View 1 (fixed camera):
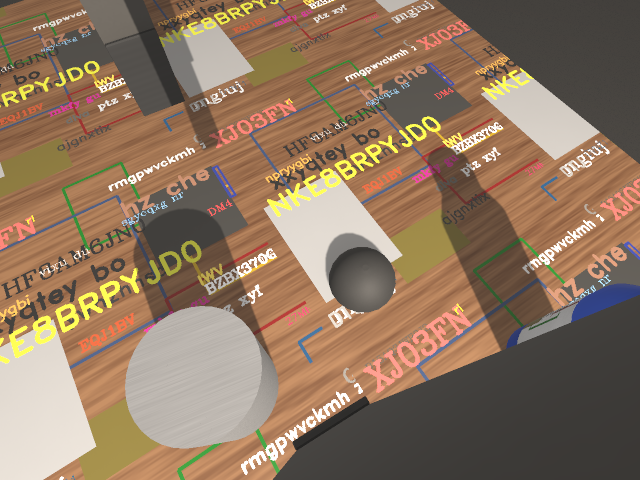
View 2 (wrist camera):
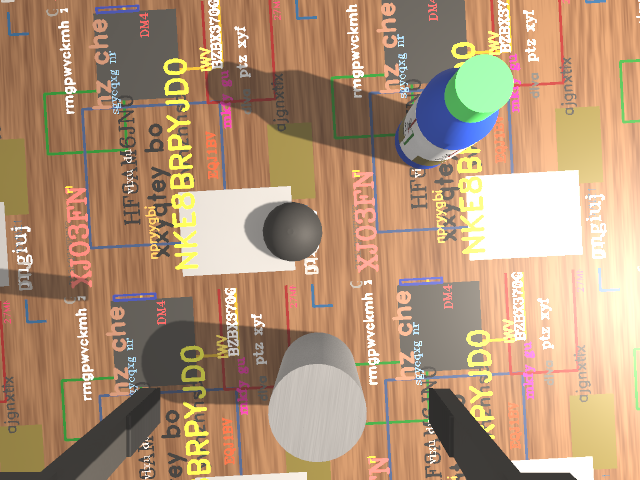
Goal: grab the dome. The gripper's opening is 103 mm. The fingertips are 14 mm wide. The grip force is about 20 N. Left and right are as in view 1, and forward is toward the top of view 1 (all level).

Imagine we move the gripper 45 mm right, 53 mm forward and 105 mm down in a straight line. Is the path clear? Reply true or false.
true
